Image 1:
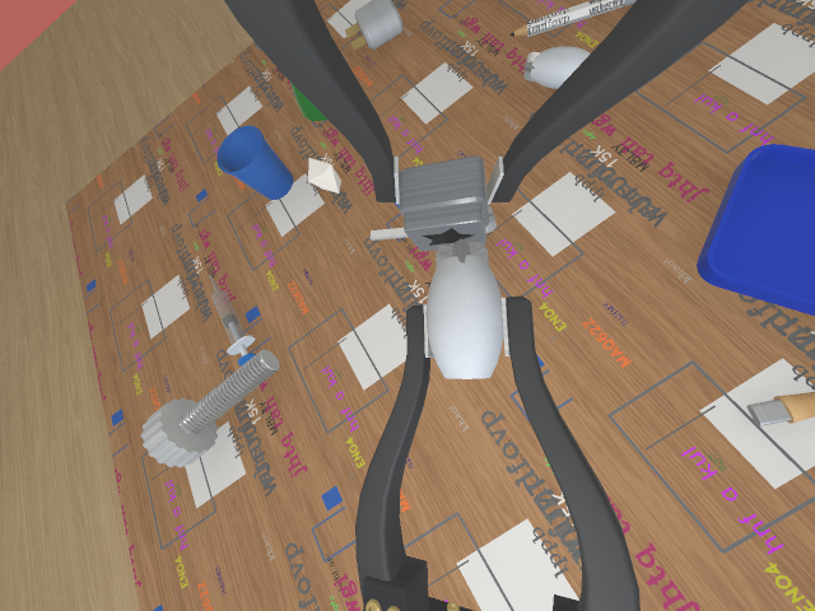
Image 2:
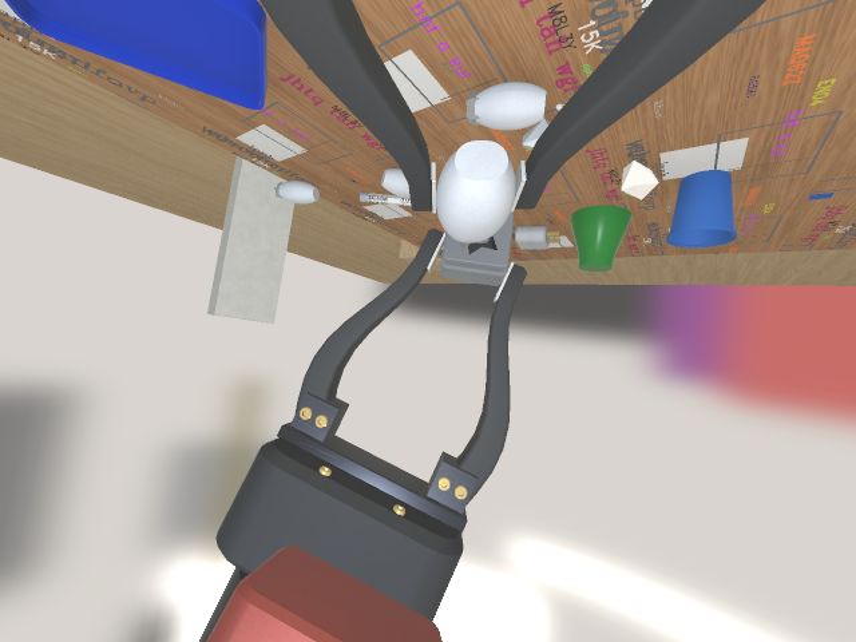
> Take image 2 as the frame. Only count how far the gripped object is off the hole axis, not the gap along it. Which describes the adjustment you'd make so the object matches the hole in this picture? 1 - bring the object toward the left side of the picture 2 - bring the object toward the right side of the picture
2
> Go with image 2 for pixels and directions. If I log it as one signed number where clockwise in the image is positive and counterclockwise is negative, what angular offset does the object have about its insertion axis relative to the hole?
-9°
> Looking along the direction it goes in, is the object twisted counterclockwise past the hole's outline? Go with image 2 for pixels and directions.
Yes.
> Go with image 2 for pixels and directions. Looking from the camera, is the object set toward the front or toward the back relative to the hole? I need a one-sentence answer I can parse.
It is set toward the front.
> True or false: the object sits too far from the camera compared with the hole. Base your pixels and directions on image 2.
False
